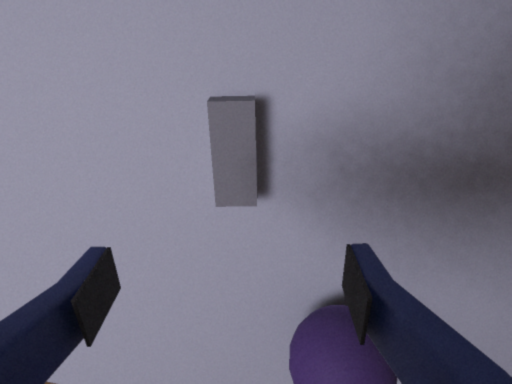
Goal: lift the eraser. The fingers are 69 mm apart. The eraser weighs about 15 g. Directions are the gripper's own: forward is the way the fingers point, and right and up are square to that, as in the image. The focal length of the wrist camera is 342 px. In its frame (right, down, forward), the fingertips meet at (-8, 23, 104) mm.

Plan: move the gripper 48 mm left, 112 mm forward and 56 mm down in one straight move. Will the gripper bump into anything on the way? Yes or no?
Yes

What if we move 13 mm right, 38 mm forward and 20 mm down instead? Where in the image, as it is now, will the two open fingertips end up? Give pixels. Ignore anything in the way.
(189, 246) and (350, 244)

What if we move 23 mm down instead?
(130, 323) and (337, 321)
